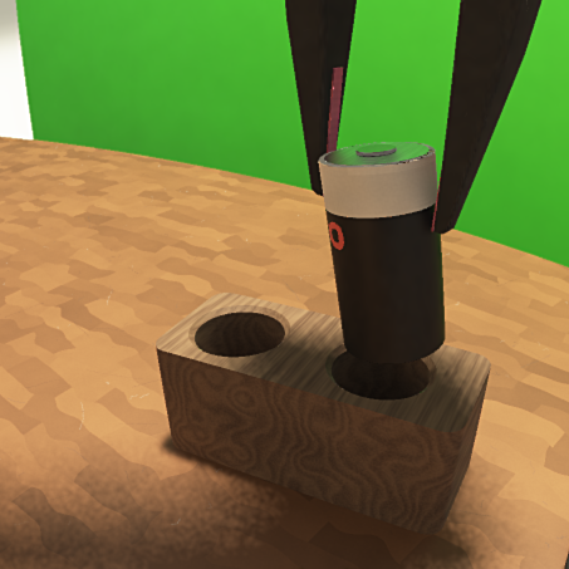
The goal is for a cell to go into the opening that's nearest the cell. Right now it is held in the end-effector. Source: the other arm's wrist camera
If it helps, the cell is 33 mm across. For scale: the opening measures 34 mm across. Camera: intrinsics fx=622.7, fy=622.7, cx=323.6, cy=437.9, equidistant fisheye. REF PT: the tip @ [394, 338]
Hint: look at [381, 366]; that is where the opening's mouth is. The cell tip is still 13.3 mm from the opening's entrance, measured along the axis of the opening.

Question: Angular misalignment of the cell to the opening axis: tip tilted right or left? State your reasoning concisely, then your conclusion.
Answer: Tip at [394, 338]
50 mm back along its center line: [380, 188]
If it were straight, that would be at [407, 190]
The difference has a component of 27.0 px left
At about 3.5 px/mm, that's 27.0 / 3.5 = 7.7 mm
Its tail end leans asin(7.7 / 50) = 9° that way, so its tip points right
Final answer: right
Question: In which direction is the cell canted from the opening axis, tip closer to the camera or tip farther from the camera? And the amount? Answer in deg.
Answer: closer, 2°
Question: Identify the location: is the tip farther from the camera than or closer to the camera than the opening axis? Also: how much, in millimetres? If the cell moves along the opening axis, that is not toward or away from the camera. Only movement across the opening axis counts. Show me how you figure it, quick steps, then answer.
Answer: Tip at [394, 338], opening at [381, 366]
Gap along the axis ≈ 13.3 mm
Pushed straight in, it lands at [391, 372]
Its miss has a component of 4.7 px closer to the camera
Scale that way ≈ 1.65 px/mm
Offset = 4.7 / 1.65 = 2.8 mm
Final answer: closer, 2.8 mm
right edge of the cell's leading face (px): [445, 336]
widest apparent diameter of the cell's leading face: 101 px
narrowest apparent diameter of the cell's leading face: 49 px
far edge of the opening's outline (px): [383, 340]
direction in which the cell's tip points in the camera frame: [0.13, 0.78, 0.61]
